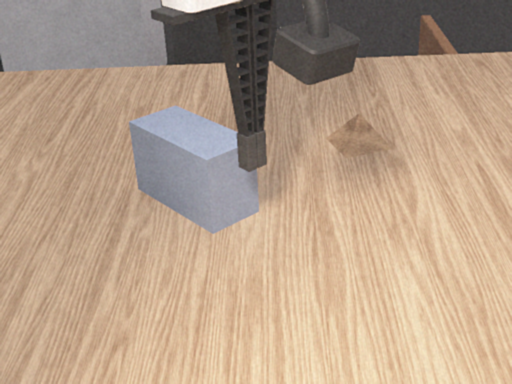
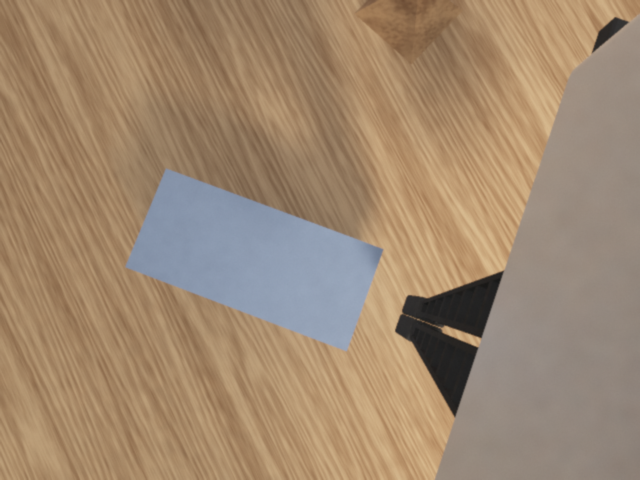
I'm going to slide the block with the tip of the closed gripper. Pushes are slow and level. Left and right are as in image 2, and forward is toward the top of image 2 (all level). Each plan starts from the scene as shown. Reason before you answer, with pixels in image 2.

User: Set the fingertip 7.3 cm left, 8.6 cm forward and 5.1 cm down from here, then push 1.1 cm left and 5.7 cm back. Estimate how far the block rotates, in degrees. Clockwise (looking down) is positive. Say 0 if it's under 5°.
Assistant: Center of mass: (263, 261)
Path: (271, 164) to (250, 259)
Looking along the push, its line passes 1.1 cm right of the center of mass.
Pushing on the right turns it counterclockwise.
Answer: -23

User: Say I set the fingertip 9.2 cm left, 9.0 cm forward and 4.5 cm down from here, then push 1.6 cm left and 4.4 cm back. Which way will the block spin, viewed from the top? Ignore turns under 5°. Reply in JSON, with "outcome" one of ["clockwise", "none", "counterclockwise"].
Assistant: Center of mass: (263, 261)
Path: (237, 155) to (207, 230)
Looking along the push, its line passes 3.9 cm right of the center of mass.
Pushing on the right turns it counterclockwise.
Answer: {"outcome": "counterclockwise"}

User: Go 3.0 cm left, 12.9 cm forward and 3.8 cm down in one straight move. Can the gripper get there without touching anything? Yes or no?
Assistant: Path of the gripper's tip: (413, 317) to (343, 85)
Height above the table: 6.0 cm to 2.2 cm
After 3.4 cm, a finger hits the block at (383, 249).
Answer: No
